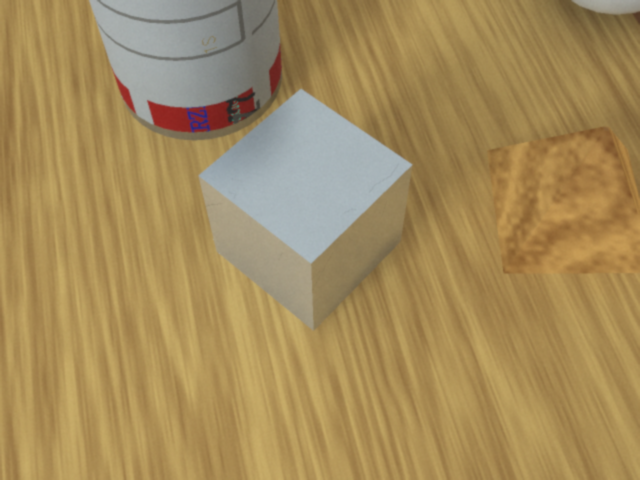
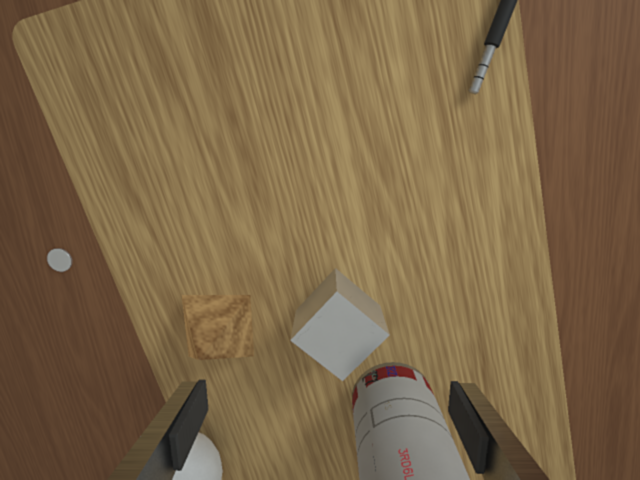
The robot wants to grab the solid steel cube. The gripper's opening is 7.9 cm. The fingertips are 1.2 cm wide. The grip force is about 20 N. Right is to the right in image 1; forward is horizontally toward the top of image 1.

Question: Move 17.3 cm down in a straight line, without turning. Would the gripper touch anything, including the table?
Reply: Yes
